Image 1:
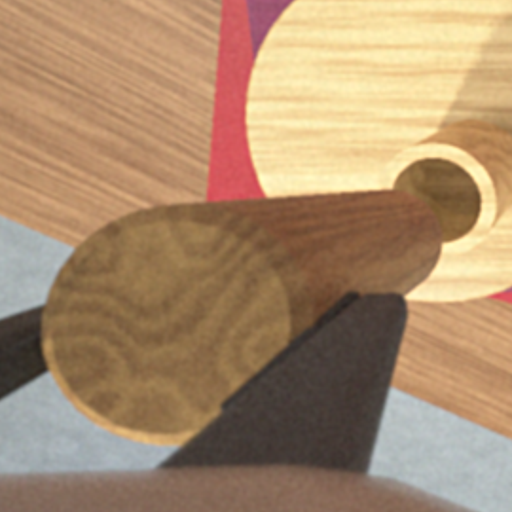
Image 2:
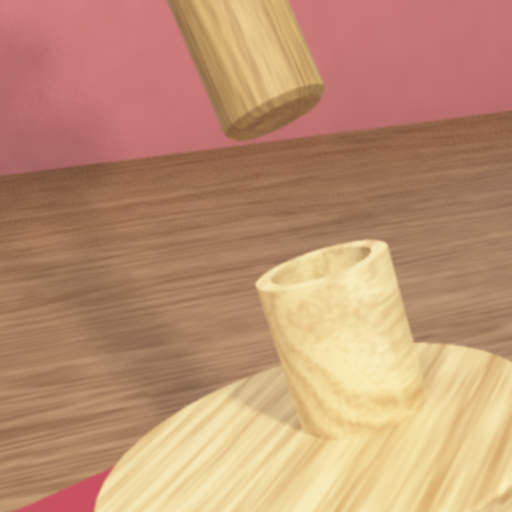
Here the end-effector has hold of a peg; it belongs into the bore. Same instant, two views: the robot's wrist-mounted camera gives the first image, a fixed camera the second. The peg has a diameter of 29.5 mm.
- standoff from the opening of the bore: 42.8 mm
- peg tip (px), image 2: (277, 118)
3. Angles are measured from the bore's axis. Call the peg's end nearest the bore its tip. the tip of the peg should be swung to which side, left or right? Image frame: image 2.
left
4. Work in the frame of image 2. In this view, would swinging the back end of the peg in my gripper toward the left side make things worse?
Yes
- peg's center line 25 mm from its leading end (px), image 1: (368, 249)
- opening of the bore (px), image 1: (436, 201)
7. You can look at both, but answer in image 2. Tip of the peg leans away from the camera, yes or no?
No
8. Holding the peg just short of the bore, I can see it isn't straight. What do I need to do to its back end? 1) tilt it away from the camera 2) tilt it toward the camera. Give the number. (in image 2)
2
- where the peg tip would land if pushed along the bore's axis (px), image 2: (320, 264)
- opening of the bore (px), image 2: (320, 264)
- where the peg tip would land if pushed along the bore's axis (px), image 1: (436, 201)
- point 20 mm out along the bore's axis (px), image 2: (300, 198)
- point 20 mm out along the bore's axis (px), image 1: (416, 218)
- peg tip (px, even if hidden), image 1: (388, 241)
